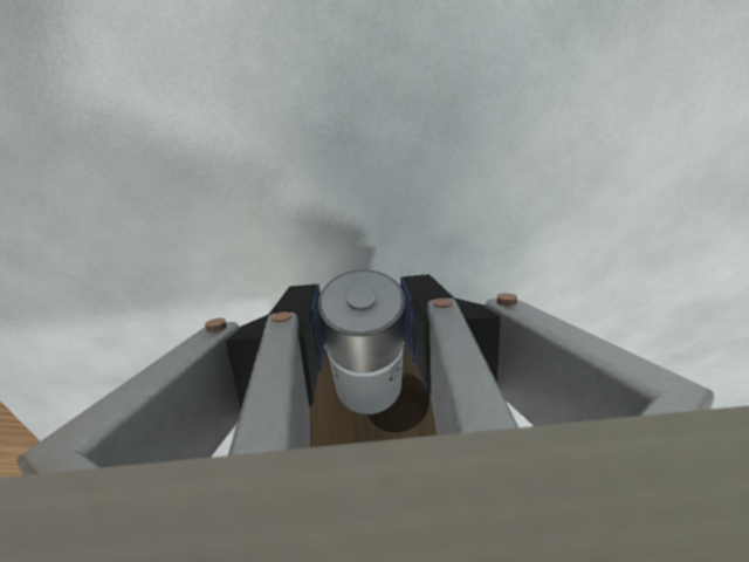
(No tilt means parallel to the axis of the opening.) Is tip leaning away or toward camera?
away
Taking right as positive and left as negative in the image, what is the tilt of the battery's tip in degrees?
-8°
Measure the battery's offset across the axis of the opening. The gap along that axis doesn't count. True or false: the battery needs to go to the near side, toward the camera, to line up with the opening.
True
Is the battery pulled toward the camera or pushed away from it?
pushed
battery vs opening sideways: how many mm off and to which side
8.4 mm, left
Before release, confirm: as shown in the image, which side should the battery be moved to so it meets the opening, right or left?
Right
